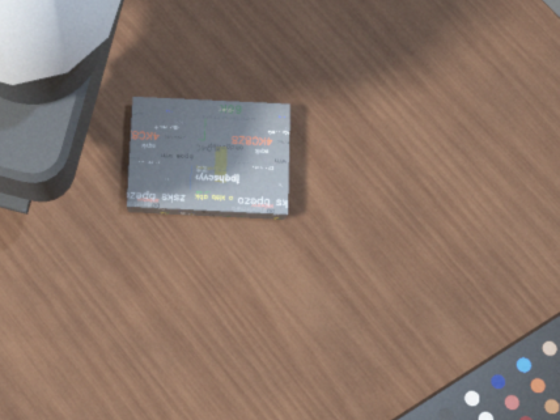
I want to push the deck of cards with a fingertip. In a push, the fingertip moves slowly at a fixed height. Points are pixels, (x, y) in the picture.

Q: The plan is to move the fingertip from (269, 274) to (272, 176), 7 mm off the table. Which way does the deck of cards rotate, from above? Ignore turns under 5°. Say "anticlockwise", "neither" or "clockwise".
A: anticlockwise
